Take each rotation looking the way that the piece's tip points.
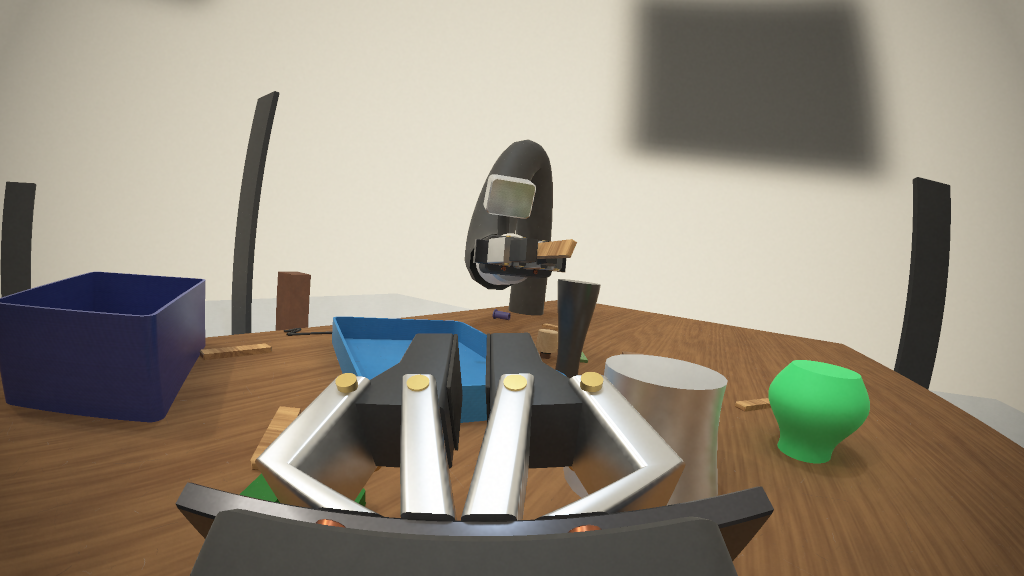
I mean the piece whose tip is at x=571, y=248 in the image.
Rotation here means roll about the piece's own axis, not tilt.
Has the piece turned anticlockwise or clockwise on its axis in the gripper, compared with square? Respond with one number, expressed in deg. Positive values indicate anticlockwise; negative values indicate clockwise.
20.0
